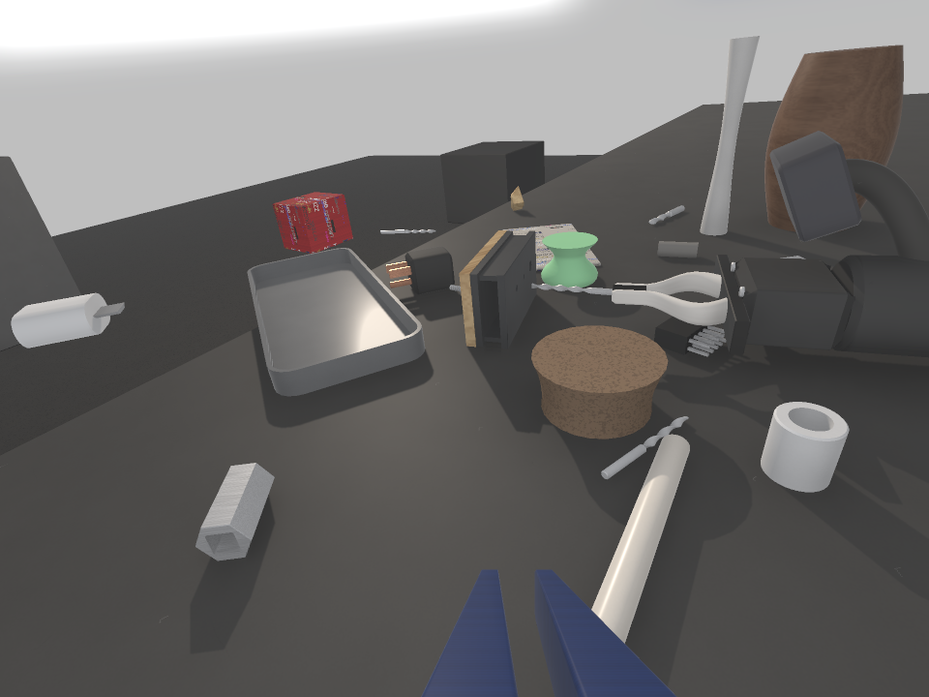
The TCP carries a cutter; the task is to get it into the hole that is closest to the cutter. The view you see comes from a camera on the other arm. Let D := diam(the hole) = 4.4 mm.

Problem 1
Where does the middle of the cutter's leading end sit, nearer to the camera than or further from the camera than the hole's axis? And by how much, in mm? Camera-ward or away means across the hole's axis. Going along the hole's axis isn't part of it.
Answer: Can't tell exactly from this view: probably between 8 mm nearer and 3 mm further. A closer look or another angle would help.

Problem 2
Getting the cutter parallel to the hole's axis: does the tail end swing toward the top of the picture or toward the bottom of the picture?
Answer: Up

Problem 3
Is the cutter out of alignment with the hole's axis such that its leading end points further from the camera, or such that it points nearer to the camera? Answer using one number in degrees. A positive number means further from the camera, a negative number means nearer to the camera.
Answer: +2
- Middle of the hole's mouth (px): (516, 288)
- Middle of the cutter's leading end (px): (532, 285)
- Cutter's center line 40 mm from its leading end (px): (601, 291)
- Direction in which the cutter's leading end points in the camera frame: [-0.93, -0.12, 0.36]
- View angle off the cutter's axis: 76°
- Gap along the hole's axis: 10 mm
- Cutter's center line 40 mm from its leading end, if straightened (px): (601, 288)
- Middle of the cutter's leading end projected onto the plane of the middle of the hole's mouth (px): (516, 285)
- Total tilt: 3°
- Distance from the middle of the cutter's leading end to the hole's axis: 3 mm
